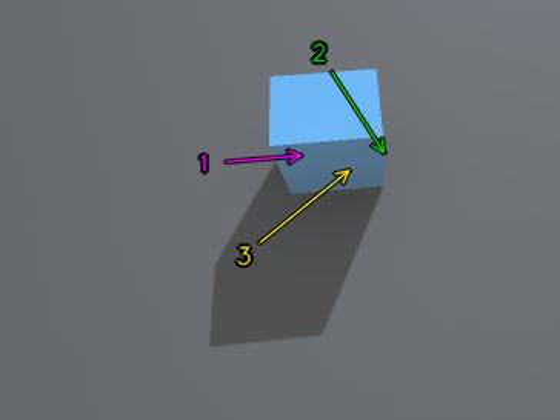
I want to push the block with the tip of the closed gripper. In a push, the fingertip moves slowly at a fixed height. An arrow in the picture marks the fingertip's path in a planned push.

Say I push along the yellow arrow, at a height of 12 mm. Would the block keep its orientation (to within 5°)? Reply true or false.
false

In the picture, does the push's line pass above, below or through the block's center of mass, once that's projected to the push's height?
Below it

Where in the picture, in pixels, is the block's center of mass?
(331, 135)

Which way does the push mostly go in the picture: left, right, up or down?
right
